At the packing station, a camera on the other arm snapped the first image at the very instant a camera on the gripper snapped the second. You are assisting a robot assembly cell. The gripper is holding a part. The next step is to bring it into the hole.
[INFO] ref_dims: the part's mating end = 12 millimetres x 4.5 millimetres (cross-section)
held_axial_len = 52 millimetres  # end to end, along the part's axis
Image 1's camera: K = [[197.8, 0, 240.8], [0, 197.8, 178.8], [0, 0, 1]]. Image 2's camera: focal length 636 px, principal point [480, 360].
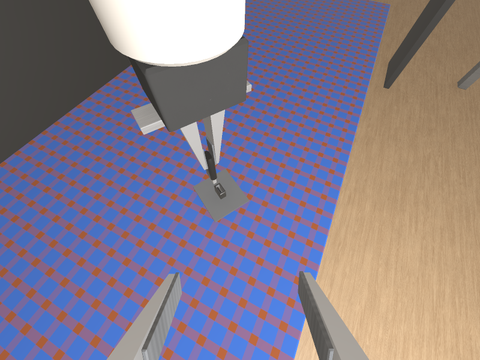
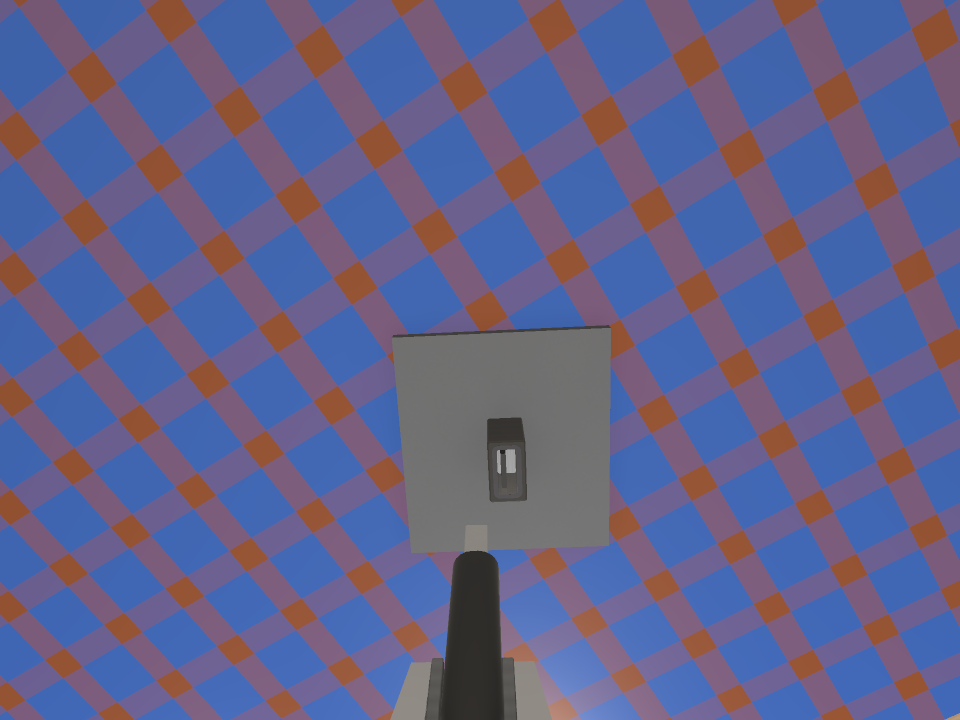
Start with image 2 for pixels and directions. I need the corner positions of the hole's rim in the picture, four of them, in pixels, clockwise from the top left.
[496, 450], [516, 449], [518, 493], [498, 494]

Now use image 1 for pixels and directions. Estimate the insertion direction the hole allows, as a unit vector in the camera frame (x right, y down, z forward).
[-0.02, 0.49, 0.87]

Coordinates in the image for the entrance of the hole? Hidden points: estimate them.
[219, 188]

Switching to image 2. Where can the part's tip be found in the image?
[477, 550]

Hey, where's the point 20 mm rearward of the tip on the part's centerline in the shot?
[475, 615]

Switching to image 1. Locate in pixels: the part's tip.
[212, 179]

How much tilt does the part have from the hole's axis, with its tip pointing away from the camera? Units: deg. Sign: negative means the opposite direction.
0

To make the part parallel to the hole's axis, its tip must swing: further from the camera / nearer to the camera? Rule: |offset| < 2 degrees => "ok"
ok

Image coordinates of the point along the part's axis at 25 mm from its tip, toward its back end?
[210, 169]

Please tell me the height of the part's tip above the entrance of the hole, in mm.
33.7

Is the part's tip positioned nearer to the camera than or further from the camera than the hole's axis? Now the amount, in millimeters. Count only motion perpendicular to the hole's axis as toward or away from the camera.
3.1 mm nearer

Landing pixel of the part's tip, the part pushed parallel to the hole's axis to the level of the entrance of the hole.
[215, 191]

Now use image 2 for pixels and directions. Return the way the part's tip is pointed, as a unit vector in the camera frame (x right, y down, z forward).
[0.01, -0.28, 0.96]

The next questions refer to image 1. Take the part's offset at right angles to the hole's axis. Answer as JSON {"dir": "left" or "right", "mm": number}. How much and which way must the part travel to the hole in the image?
{"dir": "right", "mm": 6.6}

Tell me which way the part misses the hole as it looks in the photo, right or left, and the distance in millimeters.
Left, 6.6 millimeters

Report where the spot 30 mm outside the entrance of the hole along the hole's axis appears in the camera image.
[217, 178]

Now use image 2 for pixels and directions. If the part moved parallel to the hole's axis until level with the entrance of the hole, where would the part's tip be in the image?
[478, 475]

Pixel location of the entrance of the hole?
[507, 472]

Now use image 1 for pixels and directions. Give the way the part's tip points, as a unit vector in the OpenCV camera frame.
[-0.02, 0.49, 0.87]
